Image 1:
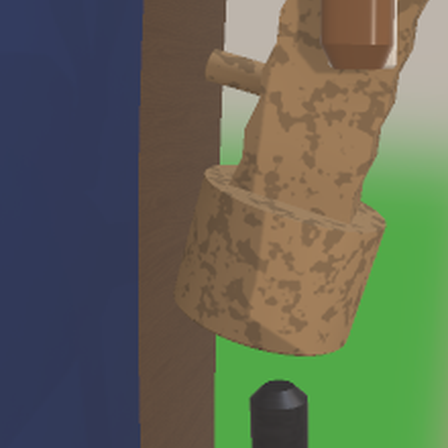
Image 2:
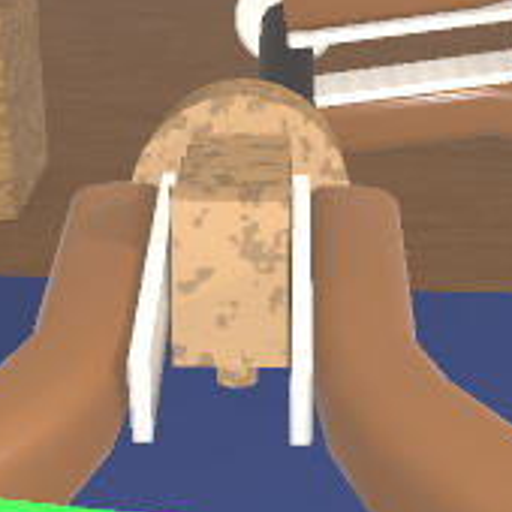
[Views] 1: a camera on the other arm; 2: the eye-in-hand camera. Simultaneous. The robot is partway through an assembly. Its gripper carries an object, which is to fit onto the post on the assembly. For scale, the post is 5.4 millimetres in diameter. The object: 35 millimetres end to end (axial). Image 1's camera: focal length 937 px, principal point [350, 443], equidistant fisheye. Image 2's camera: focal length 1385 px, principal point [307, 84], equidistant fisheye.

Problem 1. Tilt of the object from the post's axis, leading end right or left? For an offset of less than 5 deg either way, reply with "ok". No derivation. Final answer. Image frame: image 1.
Left

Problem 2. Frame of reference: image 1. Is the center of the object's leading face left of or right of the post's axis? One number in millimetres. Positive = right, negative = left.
-1.5

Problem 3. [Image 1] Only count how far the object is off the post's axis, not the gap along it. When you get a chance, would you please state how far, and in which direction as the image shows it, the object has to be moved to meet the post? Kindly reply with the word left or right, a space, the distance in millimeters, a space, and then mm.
right 1.5 mm

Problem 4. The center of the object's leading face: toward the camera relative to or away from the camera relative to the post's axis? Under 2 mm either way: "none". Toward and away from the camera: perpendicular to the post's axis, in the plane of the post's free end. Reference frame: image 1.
Away

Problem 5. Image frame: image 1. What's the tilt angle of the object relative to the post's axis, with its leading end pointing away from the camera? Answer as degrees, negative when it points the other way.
4

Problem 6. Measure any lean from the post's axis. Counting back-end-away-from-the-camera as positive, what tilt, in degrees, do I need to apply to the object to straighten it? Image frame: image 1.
4 degrees
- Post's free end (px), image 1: [278, 385]
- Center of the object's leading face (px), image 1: [260, 315]
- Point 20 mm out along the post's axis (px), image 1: [274, 169]
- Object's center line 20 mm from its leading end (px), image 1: [323, 111]
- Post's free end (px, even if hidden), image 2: [284, 124]
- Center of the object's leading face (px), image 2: [244, 177]
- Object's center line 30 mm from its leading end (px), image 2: [232, 263]
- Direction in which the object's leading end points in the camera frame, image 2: [-0.02, -0.11, 0.99]
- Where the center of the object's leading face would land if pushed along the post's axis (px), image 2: [246, 148]
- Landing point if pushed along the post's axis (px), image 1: [261, 371]

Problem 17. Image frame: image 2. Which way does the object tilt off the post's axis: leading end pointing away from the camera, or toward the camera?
Away

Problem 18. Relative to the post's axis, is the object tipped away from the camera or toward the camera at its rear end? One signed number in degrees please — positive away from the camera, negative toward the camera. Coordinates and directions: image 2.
-17
